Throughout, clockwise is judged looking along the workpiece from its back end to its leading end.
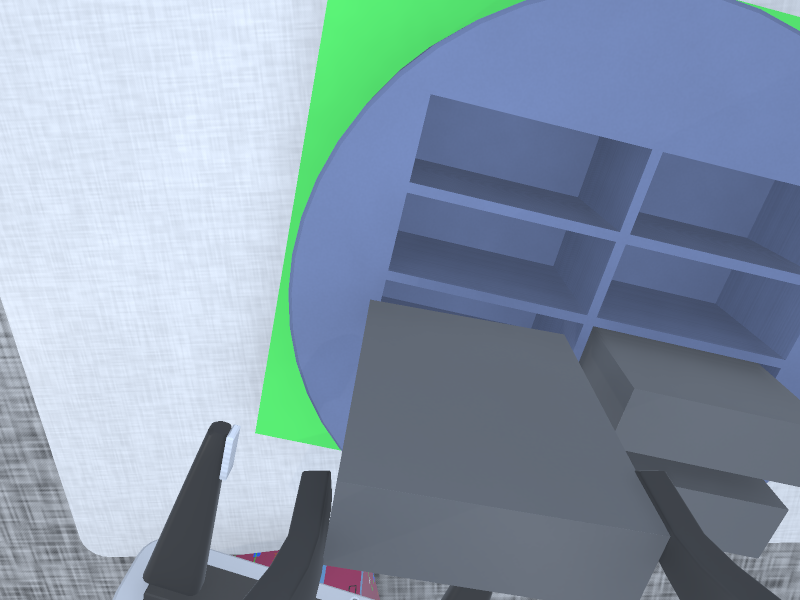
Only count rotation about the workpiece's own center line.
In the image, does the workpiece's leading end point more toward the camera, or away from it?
away

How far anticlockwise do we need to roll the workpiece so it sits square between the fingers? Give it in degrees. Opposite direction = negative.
+10
